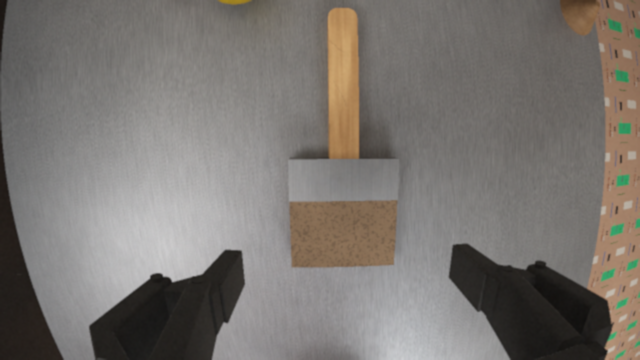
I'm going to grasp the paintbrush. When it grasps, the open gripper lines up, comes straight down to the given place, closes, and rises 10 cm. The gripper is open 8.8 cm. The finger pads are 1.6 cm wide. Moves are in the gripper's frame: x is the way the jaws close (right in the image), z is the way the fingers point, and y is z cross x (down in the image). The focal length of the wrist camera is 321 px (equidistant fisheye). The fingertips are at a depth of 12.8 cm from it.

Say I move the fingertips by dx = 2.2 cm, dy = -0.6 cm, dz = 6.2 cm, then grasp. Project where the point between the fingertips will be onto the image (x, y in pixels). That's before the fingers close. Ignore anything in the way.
(376, 212)

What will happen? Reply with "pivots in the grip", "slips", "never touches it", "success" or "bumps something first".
never touches it

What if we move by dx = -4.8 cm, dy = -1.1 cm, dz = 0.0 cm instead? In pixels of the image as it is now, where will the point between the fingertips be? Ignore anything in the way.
(232, 242)

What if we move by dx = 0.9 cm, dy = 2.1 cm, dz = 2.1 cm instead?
(363, 286)

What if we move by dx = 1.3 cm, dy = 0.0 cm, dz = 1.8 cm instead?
(374, 250)
